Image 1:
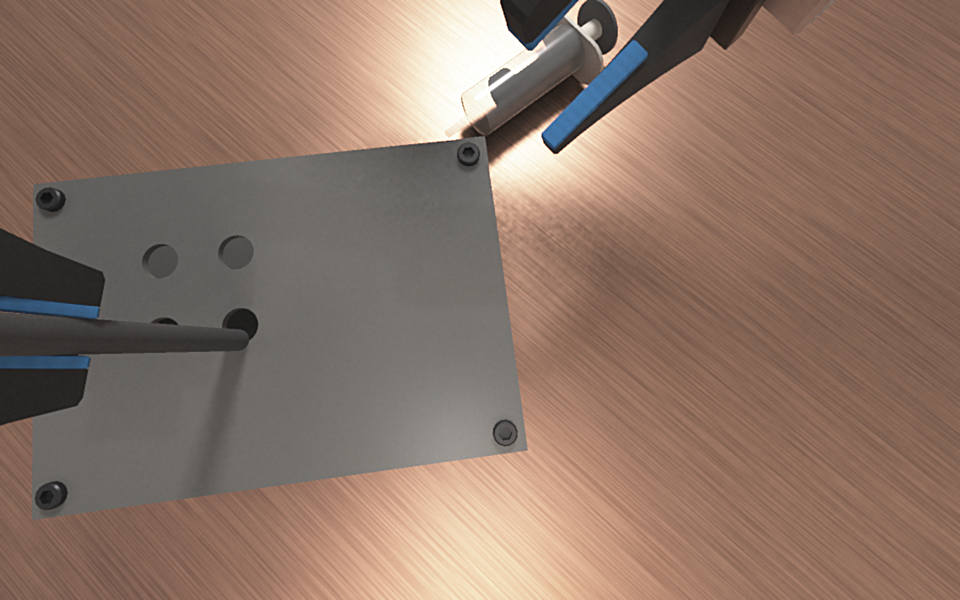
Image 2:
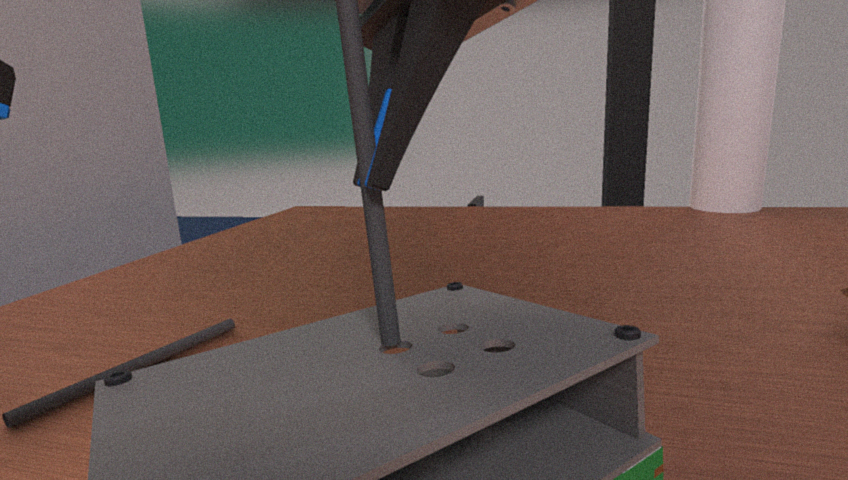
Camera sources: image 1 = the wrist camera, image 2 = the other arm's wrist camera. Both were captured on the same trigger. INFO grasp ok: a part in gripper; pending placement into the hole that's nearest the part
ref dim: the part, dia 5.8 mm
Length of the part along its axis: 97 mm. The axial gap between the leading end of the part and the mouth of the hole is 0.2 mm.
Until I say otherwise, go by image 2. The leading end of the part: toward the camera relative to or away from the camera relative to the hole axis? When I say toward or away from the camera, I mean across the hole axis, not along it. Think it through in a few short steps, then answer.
Image 2: tip at [391, 342], hole at [395, 347]
Image 1: tip at [238, 340], hole at [240, 325]
Let g be the gap along the axis, d the offset away from image 2's camera, and s the offset to the right in image 2
s ≈ -1.2 mm
In image 2 it looks 1.5 mm out along the axis: 0.93 g + 0.36 d = 1.5
In image 1 it looks 3.9 mm across the axis (down is positive): 0.97 d - 0.22 s = 3.9
Solving: g = 0.2 mm, d = 3.7 mm
Answer: Away

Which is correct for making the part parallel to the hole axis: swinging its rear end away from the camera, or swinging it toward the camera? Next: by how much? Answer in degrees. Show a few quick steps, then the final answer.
If it were straight, the part would be seen about 70° from end-on
It's seen about 70° from end-on
Its rear end leans 70 - 70 = 0°
Answer: 0°

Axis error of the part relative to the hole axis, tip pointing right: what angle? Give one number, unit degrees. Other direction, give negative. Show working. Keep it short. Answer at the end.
Tip at [391, 342]
50 mm back along its center line: [369, 172]
If it were straight, that would be at [371, 172]
The difference has a component of 2.3 px left
At about 3.59 px/mm, that's 2.3 / 3.59 = 0.6 mm
Its rear end leans asin(0.6 / 50) = 1° that way, so its tip points right
Answer: 1
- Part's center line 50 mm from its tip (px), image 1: [58, 335]
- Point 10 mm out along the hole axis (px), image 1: [218, 323]
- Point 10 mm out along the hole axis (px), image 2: [391, 313]
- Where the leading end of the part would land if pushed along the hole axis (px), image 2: [391, 343]
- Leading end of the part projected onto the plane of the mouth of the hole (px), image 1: [238, 340]

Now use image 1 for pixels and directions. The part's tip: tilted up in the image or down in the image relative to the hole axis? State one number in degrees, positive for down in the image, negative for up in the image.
-1

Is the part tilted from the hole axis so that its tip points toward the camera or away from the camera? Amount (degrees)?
Away, 1°
